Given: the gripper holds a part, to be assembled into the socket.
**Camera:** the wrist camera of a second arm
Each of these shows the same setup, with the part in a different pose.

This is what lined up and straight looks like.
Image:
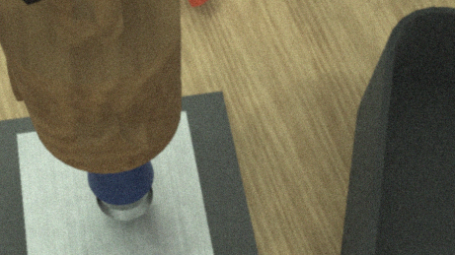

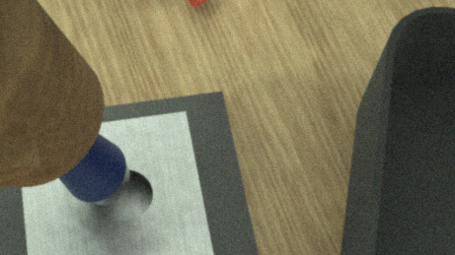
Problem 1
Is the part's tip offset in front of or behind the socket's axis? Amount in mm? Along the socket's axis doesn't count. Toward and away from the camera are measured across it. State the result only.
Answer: 3 mm behind
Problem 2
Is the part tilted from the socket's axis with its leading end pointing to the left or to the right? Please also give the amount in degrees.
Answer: 18° right
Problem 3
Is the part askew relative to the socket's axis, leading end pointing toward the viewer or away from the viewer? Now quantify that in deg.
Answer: 2° away
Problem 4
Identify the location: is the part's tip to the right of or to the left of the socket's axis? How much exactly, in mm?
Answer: 5 mm left
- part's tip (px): [106, 181]
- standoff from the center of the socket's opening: 6 mm

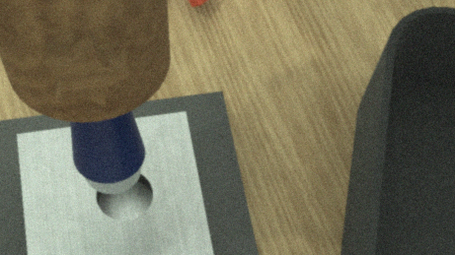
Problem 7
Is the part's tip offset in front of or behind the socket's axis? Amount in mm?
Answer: 3 mm in front
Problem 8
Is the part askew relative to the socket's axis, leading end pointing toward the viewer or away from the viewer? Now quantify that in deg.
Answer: 7° toward
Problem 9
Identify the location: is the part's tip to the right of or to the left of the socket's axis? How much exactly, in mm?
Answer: 2 mm left
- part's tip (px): [113, 171]
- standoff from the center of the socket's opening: 20 mm

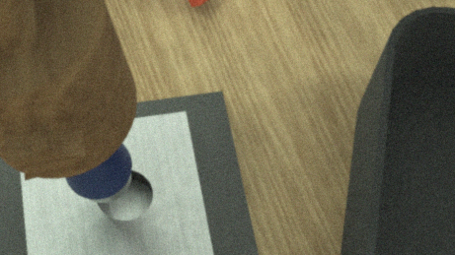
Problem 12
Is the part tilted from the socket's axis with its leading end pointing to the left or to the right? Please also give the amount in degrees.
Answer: 8° right
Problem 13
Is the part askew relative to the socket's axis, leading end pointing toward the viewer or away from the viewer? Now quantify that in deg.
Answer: 3° away
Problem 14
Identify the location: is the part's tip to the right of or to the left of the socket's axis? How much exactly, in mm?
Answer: 5 mm left
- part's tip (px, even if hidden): [105, 178]
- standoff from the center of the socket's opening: 12 mm

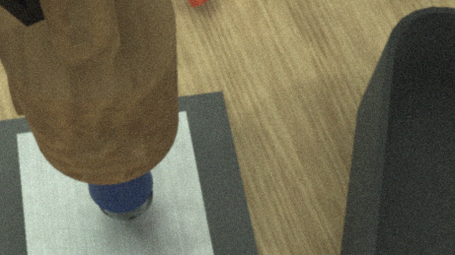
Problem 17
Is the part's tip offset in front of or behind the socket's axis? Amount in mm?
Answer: 0 mm
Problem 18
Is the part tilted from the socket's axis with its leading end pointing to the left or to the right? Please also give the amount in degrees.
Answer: 1° right
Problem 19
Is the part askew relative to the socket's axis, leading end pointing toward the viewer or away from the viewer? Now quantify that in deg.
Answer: 0°
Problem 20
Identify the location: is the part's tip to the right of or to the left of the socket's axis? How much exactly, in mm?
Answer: 0 mm
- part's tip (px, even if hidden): [123, 195]
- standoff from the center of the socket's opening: 0 mm

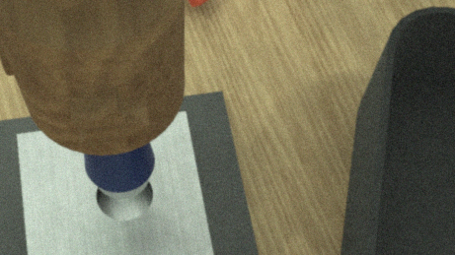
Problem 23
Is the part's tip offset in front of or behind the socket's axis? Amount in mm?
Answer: 2 mm in front
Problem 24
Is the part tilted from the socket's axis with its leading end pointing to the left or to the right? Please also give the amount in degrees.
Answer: 0°
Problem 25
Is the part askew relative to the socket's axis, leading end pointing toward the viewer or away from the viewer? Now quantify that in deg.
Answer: 0°
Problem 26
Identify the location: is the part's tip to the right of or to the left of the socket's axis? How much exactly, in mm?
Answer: 0 mm
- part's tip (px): [122, 175]
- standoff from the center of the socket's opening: 16 mm

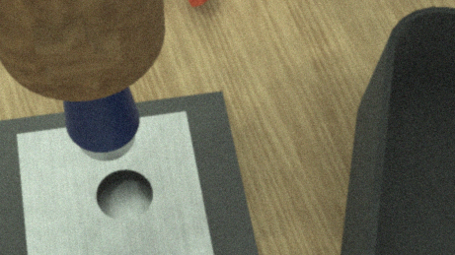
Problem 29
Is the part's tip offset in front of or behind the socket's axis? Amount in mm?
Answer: 5 mm behind
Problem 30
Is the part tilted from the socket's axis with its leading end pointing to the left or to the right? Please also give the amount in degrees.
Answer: 1° right
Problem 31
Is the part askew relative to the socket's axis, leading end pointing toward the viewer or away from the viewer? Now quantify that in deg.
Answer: 0°
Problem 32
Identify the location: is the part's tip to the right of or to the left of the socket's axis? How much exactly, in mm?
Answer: 2 mm left
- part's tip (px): [106, 137]
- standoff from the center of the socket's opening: 27 mm
